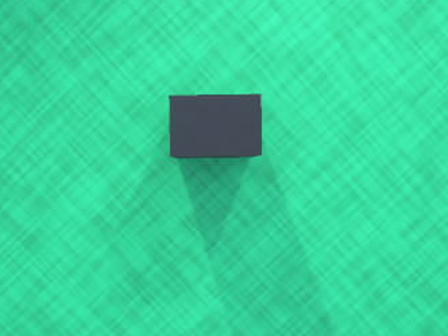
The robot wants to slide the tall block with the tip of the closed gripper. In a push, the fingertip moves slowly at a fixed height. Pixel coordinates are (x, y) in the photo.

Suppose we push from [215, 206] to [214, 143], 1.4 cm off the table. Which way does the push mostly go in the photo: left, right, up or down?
up

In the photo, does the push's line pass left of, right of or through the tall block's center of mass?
Through it

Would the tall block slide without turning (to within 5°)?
Yes
